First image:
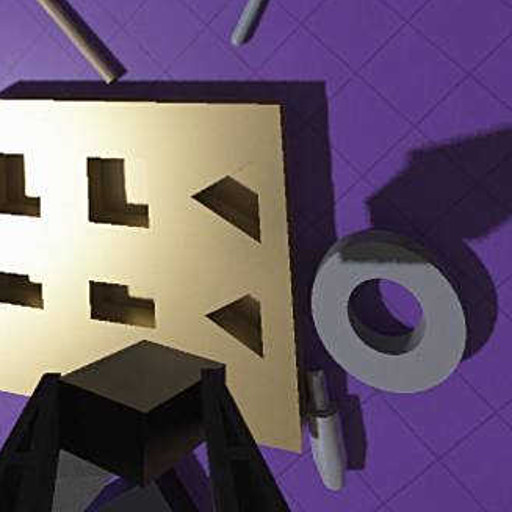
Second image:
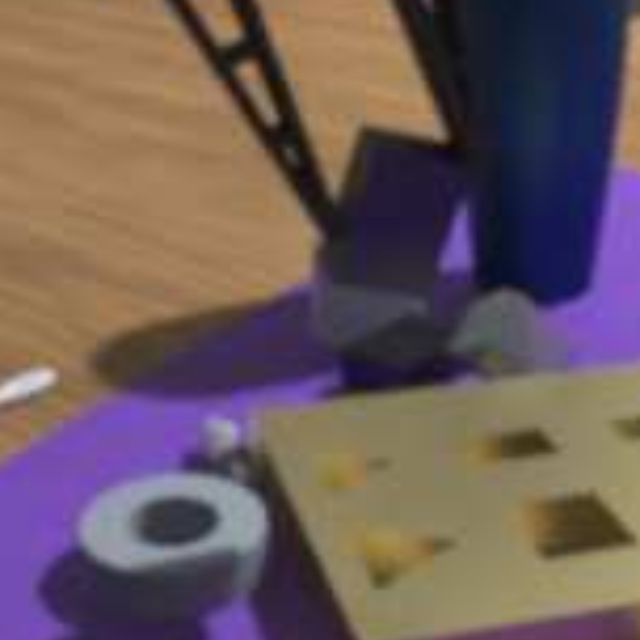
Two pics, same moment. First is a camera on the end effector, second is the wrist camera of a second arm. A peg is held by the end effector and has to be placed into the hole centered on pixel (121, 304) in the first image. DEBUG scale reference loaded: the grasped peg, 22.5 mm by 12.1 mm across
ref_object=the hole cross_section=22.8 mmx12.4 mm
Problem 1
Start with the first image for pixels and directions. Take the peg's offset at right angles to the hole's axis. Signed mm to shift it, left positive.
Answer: 34.9 mm

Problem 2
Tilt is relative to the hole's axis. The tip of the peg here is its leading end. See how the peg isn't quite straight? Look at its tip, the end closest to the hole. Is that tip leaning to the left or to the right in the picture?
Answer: Right

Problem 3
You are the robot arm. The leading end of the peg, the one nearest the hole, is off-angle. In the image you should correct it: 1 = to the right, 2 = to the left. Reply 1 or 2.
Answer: 2

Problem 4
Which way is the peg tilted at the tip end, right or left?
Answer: Right

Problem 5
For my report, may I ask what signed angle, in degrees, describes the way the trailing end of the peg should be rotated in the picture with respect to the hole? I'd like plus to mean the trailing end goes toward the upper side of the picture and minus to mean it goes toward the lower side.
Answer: -9°

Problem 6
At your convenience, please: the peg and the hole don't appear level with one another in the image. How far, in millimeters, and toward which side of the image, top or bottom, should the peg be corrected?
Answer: Toward the bottom, 9.9 mm
